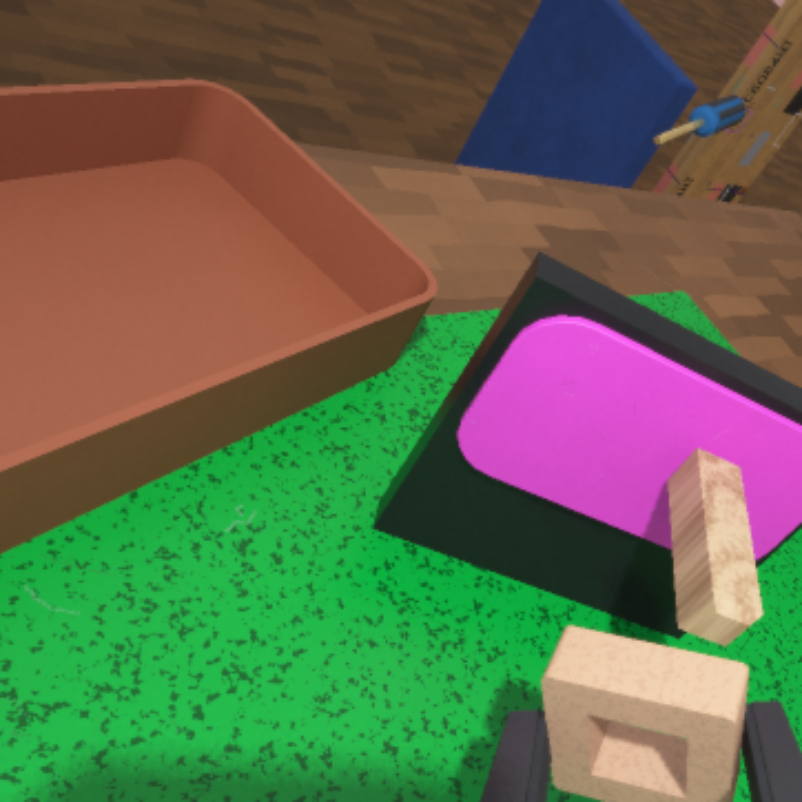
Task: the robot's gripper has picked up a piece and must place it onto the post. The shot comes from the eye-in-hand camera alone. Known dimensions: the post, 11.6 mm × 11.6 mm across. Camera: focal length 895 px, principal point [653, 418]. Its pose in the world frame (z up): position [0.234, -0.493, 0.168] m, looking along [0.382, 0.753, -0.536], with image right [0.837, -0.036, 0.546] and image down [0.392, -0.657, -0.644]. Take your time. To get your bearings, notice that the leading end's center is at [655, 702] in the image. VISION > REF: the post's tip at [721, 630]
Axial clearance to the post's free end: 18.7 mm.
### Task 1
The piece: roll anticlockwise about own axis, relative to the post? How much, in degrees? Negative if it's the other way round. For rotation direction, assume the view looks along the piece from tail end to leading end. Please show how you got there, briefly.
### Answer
Across its leading end, its midline runs from [569, 682] to [744, 722]
Matched to the post, that would run from [581, 653] to [726, 749]
So it's rolled about 34° anticlockwise
So: 34

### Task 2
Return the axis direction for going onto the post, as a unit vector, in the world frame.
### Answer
[0.00, 1.00, 0.00]

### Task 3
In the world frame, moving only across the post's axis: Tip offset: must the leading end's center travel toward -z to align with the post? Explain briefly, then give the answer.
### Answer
Move to the right ≈ 12.6 mm, along [0.80, 0.00, 0.60]
Move away from the viewer ≈ 7.5 mm, along [0.60, 0.00, -0.80]
z: 12.6 × 0.6 + 7.5 × -0.8 = 1.6 mm
So: No

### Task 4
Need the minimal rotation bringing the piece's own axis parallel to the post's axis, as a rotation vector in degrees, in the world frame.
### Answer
[-5, 0, 17]

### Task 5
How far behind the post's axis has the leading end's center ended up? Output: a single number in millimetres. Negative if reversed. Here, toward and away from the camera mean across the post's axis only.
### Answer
-7.5

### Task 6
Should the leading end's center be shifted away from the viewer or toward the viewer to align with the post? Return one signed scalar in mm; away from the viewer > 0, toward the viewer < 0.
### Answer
7.5

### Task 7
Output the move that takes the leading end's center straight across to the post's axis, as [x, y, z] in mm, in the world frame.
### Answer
[14.6, 0.0, 1.6]

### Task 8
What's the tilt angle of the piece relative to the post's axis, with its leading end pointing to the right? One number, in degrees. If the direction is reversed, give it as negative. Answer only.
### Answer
17

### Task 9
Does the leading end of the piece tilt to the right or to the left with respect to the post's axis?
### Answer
Right

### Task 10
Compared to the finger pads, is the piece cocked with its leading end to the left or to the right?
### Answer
Right

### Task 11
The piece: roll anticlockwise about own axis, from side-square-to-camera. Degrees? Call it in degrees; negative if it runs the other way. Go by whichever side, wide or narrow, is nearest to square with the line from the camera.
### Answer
11

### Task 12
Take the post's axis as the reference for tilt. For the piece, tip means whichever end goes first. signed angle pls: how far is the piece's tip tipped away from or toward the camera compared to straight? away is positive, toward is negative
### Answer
+6°

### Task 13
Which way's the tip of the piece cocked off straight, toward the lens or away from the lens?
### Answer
Away

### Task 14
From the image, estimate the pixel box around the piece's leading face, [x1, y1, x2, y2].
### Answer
[564, 622, 750, 775]

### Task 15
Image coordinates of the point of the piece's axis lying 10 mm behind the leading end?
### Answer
[638, 753]

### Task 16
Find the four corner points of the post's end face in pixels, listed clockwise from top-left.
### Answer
[693, 634], [716, 613], [749, 625], [725, 646]

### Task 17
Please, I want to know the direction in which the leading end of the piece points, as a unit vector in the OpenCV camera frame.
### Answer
[0.26, -0.57, 0.78]

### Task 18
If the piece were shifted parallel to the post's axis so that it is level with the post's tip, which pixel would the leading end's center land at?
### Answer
[651, 610]

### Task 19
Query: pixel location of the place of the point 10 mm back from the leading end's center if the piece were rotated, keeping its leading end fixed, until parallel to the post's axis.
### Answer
[657, 758]
